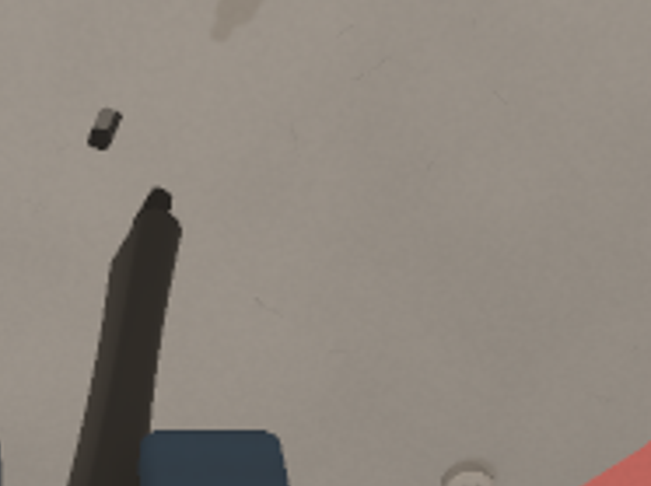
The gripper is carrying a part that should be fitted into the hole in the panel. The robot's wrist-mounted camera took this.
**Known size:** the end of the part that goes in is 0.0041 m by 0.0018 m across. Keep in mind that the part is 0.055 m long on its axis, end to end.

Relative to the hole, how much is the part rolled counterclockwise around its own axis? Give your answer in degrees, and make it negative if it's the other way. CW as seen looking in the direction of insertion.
-6

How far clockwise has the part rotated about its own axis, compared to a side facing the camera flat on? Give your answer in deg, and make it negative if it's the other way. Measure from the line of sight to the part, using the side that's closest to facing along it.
19

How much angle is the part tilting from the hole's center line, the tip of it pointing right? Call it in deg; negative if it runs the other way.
8

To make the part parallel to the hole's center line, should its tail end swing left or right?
Right

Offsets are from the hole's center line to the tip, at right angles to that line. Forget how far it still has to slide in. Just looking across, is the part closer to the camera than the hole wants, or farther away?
closer

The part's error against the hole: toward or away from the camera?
Toward

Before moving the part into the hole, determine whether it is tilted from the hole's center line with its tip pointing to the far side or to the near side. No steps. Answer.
Far side

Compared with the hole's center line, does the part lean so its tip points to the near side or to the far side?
Far side

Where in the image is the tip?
[152, 208]

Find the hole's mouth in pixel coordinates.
[104, 129]

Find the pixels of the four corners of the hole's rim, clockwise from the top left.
[101, 105], [124, 113], [107, 152], [85, 145]

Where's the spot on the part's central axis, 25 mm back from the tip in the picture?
[113, 434]

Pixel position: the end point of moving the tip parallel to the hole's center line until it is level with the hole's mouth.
[144, 101]

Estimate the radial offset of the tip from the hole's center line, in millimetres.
4.9 mm

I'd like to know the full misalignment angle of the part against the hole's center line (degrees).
8°
